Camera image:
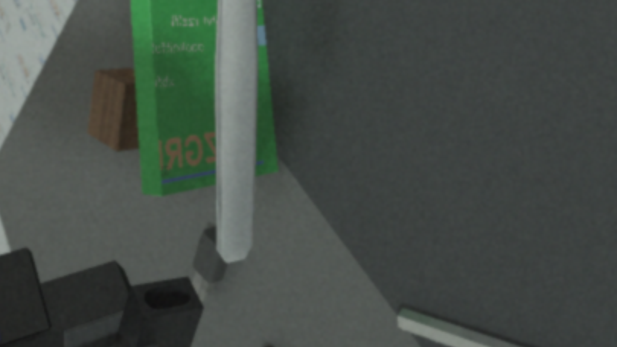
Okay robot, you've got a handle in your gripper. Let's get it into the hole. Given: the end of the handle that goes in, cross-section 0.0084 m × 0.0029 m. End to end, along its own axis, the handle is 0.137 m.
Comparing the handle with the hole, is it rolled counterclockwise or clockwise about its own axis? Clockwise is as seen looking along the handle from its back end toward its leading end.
clockwise
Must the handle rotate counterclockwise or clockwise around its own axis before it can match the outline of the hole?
counterclockwise
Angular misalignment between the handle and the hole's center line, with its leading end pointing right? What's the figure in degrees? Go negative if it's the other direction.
12.8
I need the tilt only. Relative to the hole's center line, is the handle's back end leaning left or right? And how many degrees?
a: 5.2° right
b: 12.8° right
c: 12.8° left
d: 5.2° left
c
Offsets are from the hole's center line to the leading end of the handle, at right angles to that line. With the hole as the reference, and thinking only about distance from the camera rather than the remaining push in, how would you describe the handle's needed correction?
Closer to the camera
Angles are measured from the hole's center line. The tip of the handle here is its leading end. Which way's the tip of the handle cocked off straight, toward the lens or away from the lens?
Away
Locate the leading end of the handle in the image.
(235, 257)
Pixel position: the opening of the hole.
(167, 296)
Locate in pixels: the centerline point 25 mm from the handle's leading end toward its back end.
(235, 178)
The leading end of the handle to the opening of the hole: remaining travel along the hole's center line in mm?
11.3 mm
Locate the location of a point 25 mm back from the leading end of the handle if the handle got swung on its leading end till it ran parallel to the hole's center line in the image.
(266, 168)
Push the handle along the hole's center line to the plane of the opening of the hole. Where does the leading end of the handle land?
(221, 295)
